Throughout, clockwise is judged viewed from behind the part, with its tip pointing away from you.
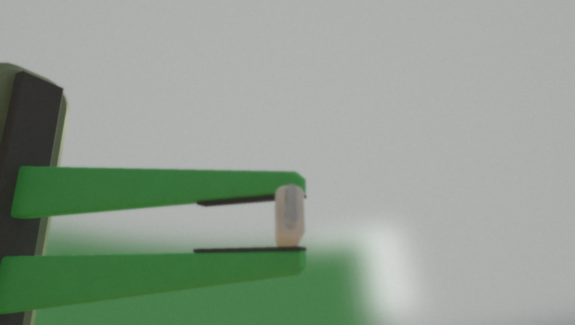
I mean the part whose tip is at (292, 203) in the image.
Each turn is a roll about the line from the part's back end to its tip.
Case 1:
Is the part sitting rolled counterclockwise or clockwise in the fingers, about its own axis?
Clockwise
